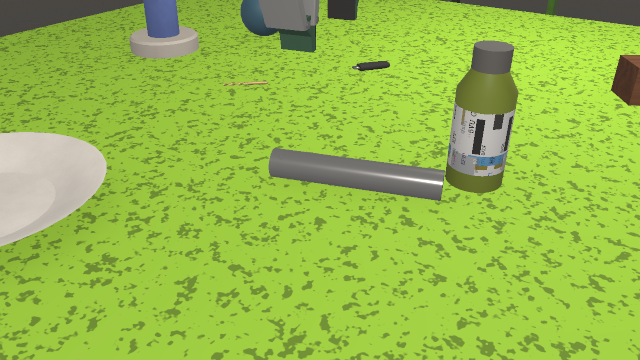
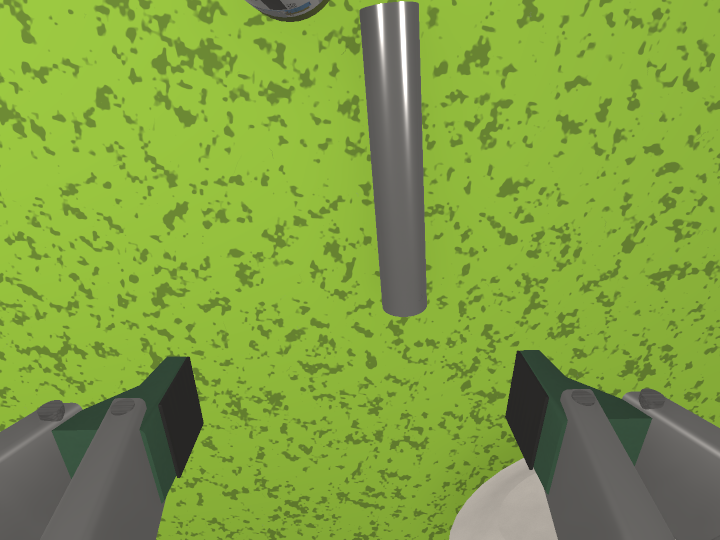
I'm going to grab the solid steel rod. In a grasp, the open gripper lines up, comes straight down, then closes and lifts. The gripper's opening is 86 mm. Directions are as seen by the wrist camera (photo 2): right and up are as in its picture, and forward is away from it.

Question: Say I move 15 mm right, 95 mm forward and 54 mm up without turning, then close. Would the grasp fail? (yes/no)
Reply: no
